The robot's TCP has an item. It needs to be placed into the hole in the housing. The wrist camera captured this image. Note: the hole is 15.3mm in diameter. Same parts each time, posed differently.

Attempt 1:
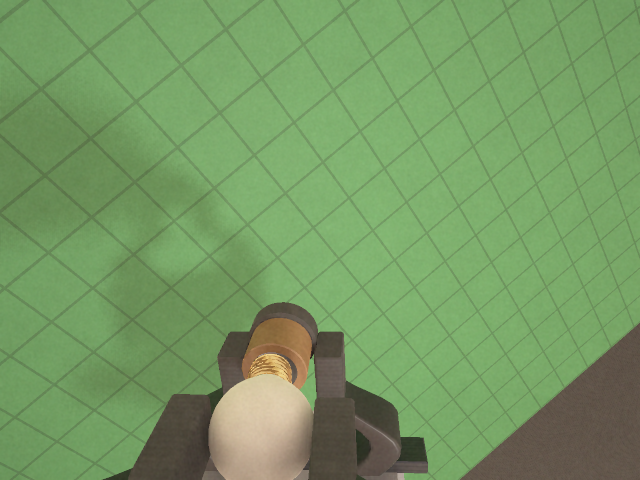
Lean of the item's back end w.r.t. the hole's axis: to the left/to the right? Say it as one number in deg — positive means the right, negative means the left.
4
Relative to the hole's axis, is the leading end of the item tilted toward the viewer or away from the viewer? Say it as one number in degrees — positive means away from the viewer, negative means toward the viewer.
13
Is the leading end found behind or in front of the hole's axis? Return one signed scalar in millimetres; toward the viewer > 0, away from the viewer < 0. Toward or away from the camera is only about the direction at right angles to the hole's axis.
1.1
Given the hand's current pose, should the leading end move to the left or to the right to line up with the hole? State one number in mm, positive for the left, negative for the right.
-1.1
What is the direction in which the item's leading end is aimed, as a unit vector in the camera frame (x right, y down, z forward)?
[-0.06, -0.19, 0.98]
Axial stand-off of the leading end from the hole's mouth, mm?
2.0 mm

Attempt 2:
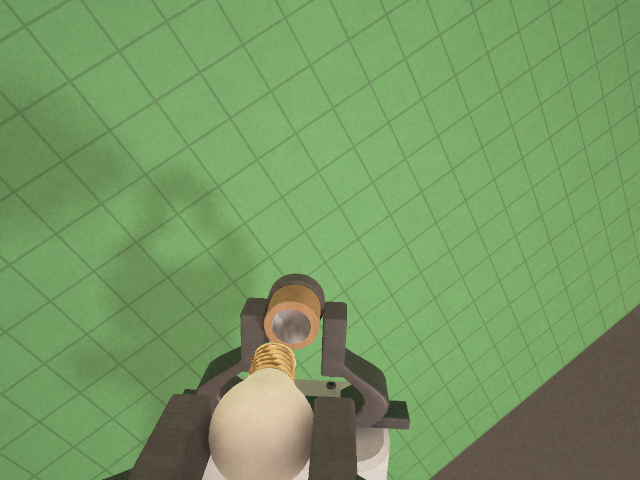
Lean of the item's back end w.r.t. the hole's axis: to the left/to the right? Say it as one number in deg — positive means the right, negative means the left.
3
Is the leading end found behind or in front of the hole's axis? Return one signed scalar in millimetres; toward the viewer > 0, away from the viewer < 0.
5.7
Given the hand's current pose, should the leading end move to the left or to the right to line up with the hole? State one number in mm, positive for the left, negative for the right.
-3.3
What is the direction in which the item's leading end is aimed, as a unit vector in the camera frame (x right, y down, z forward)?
[-0.01, -0.34, 0.94]
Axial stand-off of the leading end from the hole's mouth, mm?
30.4 mm

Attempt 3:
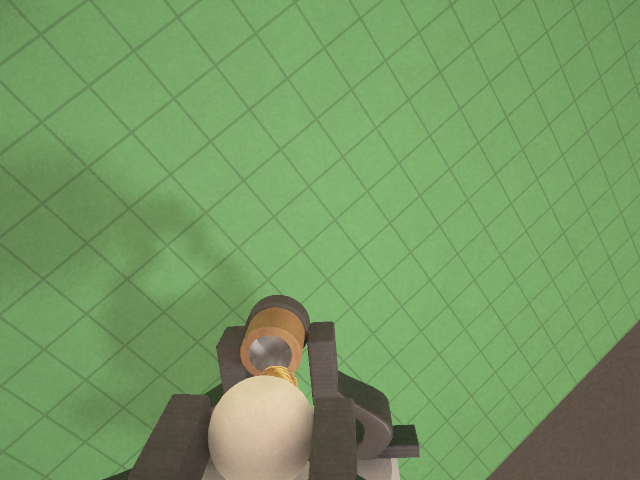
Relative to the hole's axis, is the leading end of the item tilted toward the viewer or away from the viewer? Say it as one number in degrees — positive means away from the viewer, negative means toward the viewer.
15
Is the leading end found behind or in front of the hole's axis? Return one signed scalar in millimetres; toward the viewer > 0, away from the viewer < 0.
-1.7
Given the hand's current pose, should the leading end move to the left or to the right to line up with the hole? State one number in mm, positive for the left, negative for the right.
4.7
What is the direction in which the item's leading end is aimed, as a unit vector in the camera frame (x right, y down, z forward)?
[0.01, -0.03, 1.00]
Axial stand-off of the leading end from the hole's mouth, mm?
13.3 mm

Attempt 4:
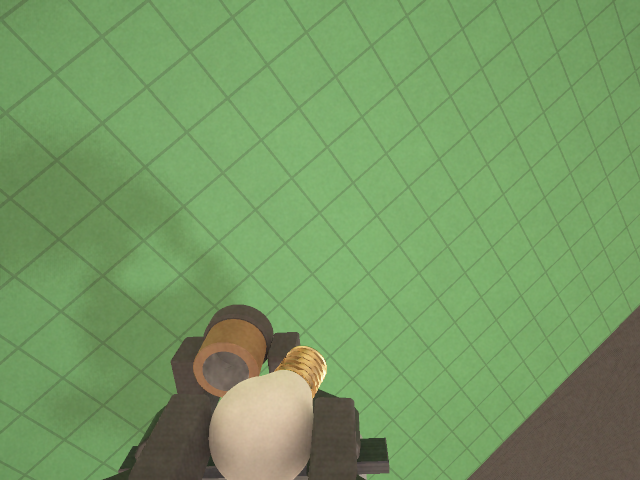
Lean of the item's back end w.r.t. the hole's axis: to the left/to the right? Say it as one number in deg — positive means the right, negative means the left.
-17
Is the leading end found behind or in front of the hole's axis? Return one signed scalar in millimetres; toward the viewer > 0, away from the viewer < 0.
12.0
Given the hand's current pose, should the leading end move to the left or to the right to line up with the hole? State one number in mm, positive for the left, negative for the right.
24.6
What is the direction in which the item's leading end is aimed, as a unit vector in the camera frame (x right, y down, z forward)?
[0.33, -0.30, 0.89]
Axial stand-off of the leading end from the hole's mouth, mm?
2.1 mm

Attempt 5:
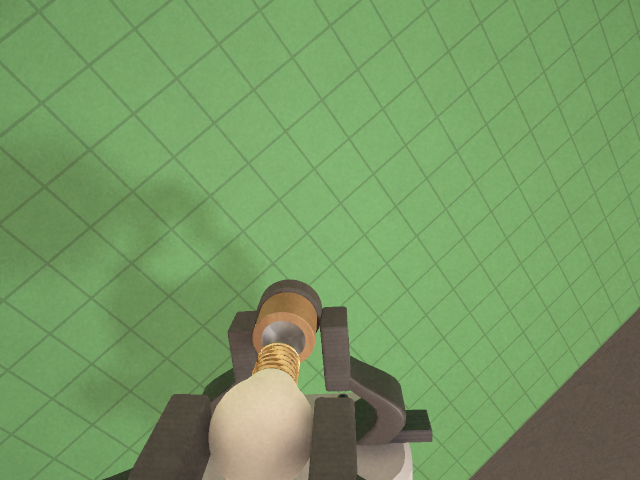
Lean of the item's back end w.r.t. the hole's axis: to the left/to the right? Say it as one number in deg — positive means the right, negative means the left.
0
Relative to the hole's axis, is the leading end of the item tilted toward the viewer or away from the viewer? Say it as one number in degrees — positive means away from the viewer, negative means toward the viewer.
0
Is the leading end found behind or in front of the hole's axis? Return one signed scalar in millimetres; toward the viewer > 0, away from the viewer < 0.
0.0
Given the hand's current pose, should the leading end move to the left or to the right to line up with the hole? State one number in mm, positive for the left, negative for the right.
0.0
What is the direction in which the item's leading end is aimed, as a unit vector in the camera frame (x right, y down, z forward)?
[0.04, -0.33, 0.94]
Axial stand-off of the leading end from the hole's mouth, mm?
11.2 mm

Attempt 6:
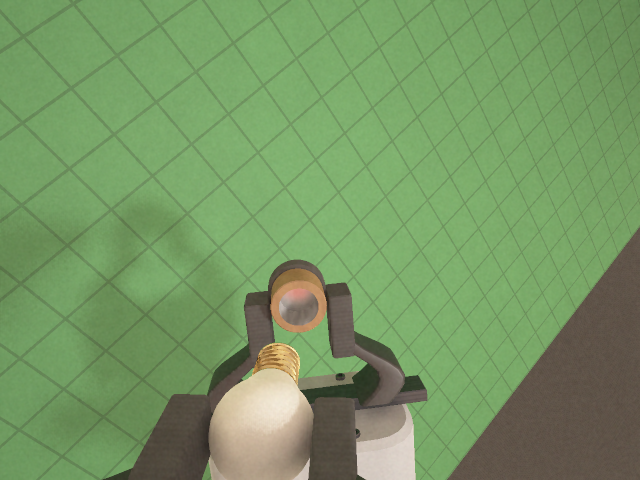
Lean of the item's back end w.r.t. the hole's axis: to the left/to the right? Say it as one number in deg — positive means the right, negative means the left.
-8
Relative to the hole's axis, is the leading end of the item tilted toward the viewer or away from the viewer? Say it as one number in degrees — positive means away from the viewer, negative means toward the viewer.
-5
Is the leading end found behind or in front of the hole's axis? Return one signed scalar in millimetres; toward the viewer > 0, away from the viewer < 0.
-4.7
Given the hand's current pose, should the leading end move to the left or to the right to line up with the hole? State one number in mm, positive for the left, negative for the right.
-7.7
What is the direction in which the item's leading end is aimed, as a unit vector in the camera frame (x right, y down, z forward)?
[0.04, -0.33, 0.94]
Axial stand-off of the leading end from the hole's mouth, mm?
30.3 mm
